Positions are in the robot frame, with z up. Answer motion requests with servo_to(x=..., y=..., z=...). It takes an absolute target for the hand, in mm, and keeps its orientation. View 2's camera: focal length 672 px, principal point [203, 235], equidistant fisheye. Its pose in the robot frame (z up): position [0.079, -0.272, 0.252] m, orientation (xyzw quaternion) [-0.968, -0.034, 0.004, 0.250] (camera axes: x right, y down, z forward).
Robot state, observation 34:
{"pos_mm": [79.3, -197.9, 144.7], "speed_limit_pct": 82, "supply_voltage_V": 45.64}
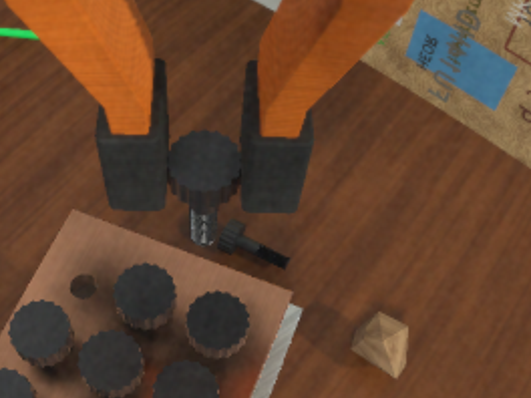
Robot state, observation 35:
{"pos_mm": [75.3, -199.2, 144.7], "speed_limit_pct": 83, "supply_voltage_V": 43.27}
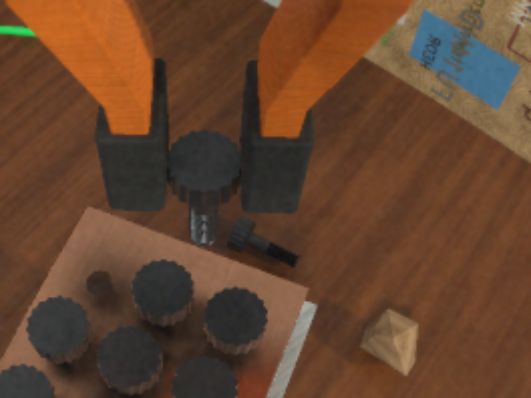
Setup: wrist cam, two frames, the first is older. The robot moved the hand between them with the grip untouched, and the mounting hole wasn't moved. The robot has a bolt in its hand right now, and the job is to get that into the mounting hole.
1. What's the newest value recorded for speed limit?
83%
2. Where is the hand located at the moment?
[75.3, -199.2, 144.7]
